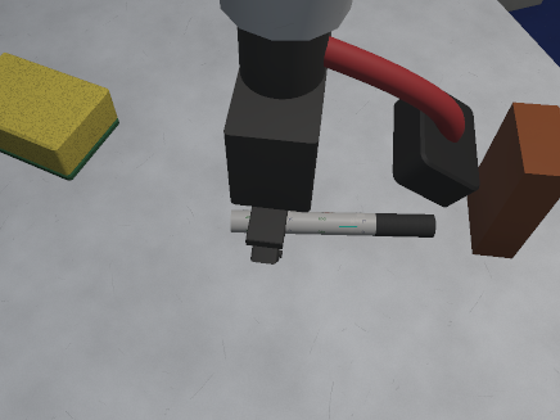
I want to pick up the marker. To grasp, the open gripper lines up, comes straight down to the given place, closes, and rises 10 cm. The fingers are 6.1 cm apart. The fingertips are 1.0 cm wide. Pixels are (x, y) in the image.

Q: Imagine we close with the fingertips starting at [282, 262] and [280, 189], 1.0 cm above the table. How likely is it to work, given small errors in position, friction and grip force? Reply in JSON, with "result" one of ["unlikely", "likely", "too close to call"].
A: {"result": "too close to call"}
